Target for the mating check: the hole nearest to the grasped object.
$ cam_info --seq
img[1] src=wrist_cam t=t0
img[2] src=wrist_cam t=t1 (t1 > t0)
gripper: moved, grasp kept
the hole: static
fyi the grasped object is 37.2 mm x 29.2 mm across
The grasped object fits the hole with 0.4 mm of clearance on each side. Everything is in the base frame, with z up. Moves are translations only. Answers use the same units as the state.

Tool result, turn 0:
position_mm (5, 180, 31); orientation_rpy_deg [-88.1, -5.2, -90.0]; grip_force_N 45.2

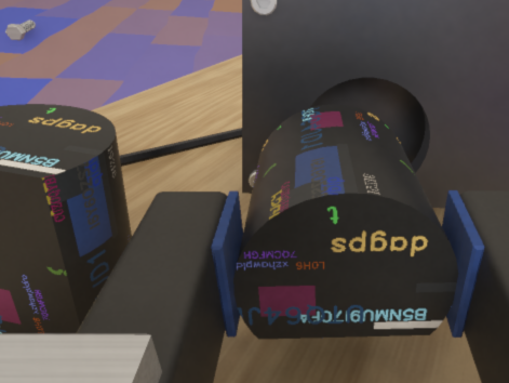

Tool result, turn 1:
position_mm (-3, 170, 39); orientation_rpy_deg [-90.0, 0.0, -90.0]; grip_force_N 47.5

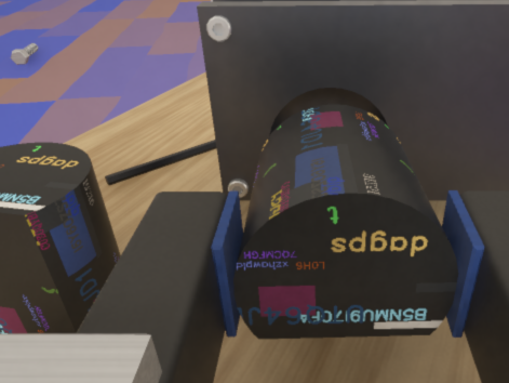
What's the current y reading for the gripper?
170 mm
